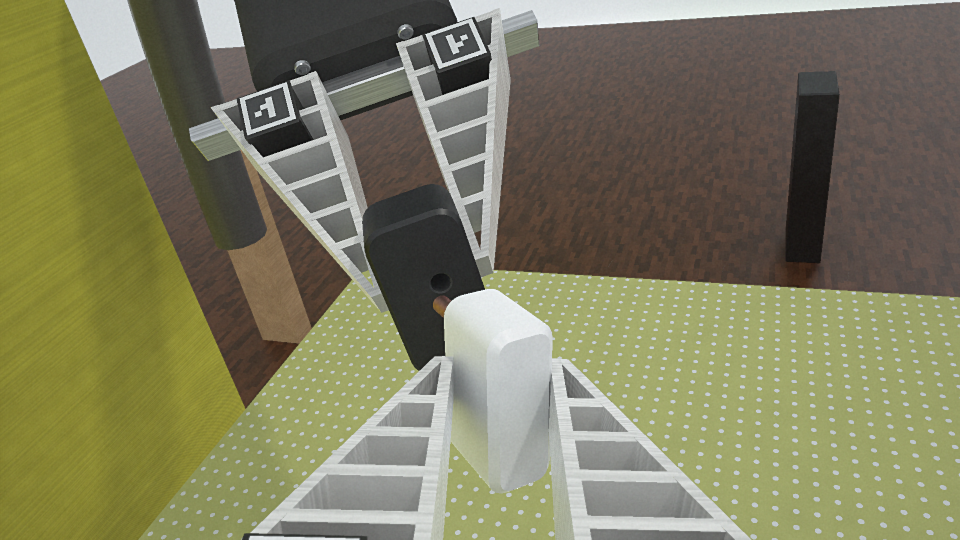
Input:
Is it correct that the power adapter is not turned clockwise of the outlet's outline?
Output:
No
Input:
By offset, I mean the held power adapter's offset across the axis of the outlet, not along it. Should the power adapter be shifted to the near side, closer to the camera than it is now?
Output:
No
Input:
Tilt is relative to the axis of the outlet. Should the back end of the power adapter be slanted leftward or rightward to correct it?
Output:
It should be slanted leftward.
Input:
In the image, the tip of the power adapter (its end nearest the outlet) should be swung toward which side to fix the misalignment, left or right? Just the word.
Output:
right
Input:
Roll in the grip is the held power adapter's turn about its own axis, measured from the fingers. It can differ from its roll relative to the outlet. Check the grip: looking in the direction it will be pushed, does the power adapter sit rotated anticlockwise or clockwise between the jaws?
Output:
It sits rotated anticlockwise between the jaws.
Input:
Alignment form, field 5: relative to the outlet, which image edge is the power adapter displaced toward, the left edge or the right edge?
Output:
Left edge
